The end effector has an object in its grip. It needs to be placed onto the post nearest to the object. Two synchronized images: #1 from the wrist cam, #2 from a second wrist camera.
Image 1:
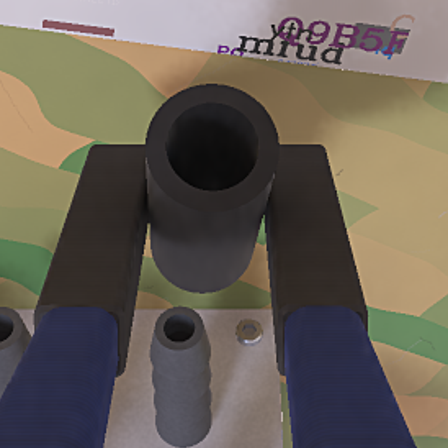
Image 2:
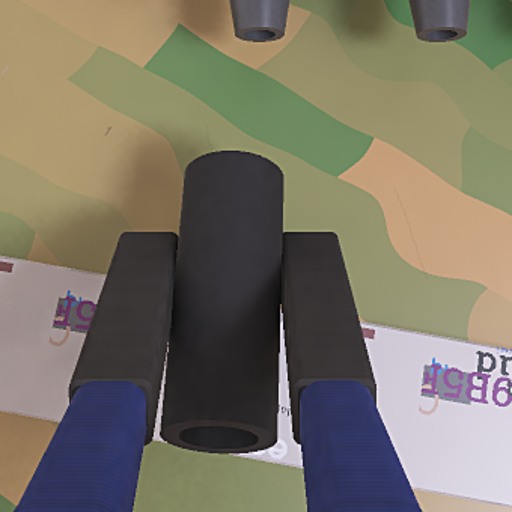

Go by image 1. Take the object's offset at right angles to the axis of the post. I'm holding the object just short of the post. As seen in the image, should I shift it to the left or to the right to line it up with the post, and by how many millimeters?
To the left, 4.0 mm
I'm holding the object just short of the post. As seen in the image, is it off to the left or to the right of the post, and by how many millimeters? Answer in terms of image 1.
To the right, 4.0 mm
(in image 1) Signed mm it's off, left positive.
-4.0 mm
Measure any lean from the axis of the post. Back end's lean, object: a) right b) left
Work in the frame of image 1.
a
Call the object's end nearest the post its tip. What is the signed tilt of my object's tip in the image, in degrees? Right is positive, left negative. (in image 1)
-1.6°
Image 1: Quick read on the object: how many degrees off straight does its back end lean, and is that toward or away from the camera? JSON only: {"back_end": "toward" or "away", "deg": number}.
{"back_end": "toward", "deg": 20.9}
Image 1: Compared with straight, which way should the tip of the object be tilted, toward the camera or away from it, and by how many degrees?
Toward the camera, 20.9°
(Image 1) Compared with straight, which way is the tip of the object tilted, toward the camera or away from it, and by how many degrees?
Away from the camera, 20.9°
